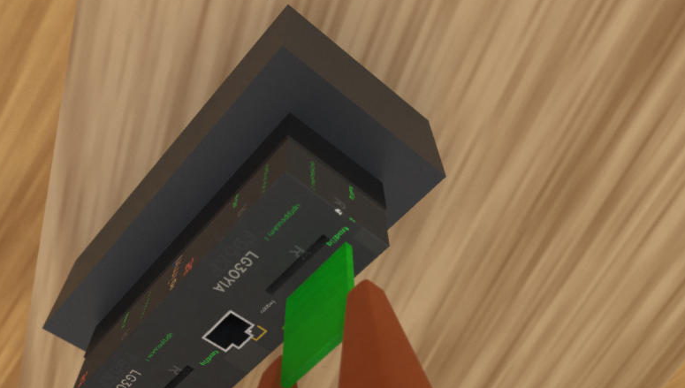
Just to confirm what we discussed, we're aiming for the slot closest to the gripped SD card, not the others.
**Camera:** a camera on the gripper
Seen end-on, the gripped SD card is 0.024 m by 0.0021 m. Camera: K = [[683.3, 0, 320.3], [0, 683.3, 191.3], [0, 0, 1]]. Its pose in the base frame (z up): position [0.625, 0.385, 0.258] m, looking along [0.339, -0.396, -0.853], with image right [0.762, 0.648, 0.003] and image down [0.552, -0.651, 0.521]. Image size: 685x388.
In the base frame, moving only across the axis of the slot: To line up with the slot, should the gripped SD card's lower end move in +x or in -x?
-x
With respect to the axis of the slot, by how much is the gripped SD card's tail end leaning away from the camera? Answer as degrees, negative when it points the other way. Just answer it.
-2
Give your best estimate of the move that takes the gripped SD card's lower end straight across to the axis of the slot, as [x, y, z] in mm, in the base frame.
[-4.6, -3.5, 0.0]
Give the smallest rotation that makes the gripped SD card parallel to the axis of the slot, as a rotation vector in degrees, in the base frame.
[2, 2, 0]
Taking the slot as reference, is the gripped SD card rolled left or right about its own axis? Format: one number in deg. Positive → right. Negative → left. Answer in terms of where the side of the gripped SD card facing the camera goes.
0
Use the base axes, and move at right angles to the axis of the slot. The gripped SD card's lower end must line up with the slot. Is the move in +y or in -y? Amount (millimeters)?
-y, 4 mm
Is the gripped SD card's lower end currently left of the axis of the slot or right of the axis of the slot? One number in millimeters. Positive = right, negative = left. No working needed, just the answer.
6
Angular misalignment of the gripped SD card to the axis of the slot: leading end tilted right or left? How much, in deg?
0 degrees
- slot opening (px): (296, 265)
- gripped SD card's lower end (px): (318, 272)
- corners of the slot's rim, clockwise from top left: (264, 290), (322, 234), (330, 239), (271, 295)
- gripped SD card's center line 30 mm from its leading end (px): (317, 352)
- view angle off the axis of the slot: 38 degrees
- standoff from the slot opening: 3 mm
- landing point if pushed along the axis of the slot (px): (318, 266)
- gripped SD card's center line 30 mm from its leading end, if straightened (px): (318, 356)
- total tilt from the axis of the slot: 2 degrees
